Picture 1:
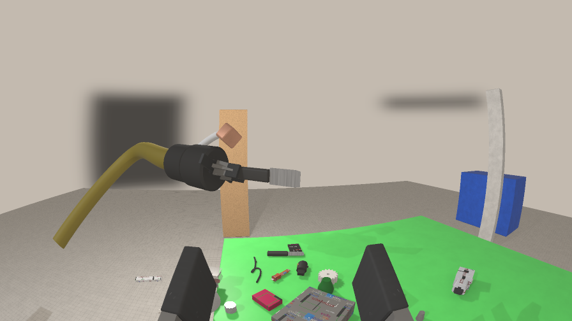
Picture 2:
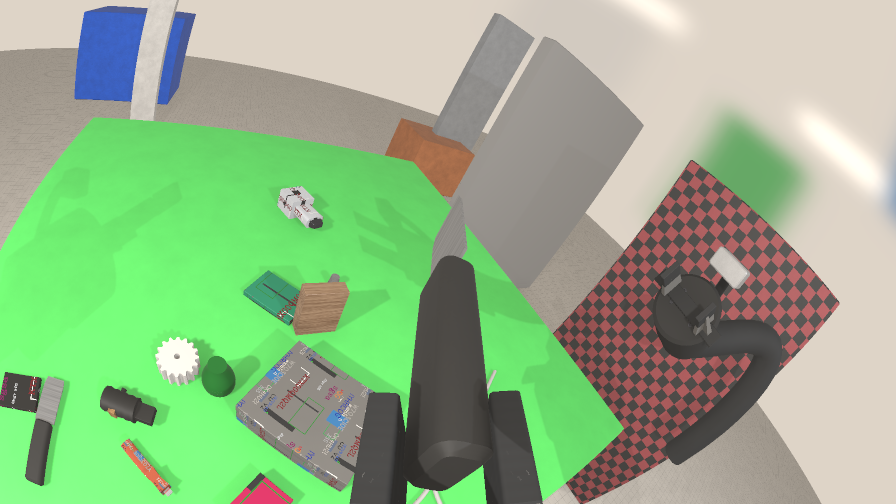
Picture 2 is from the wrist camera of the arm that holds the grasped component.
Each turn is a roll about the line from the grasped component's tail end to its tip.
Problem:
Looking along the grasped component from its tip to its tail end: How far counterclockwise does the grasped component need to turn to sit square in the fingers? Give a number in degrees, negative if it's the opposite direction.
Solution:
-27

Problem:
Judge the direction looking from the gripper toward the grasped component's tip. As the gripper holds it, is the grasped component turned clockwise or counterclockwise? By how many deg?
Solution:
Clockwise, 27°

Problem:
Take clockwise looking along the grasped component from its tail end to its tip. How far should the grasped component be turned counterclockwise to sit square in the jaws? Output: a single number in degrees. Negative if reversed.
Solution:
27

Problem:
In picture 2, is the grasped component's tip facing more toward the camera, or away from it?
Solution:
Away
